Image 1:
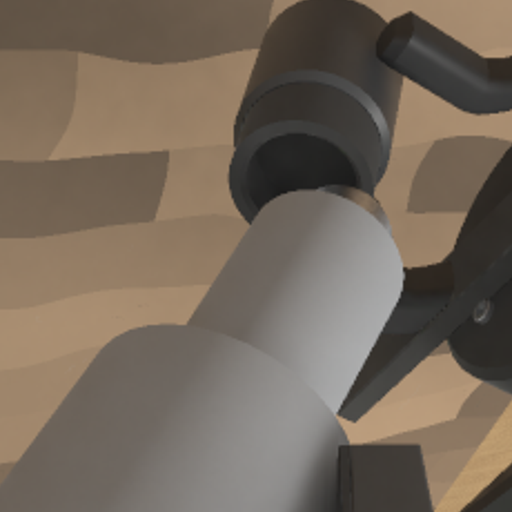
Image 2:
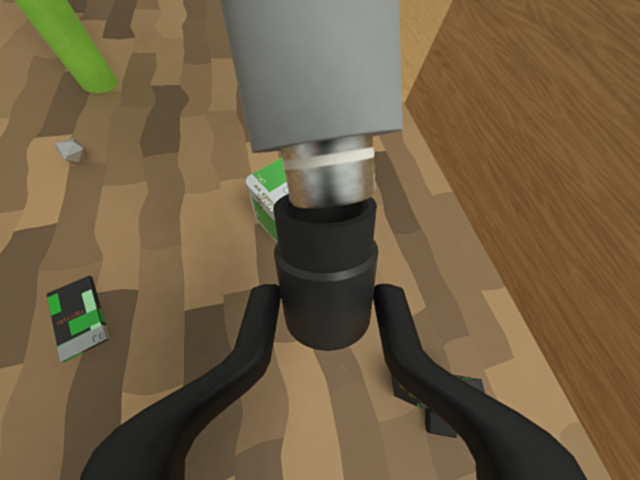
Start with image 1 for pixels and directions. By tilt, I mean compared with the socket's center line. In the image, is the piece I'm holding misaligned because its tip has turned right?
Yes

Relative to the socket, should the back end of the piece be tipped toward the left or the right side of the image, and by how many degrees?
Toward the right side, 13 degrees

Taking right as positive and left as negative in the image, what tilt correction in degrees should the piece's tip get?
-13°

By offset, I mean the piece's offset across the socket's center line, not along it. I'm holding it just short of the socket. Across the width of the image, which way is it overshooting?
To the right.

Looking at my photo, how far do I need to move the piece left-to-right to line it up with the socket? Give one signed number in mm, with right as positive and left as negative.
-8.7 mm

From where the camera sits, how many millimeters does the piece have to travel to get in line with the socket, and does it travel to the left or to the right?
8.7 mm, to the left

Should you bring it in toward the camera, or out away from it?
In toward the camera
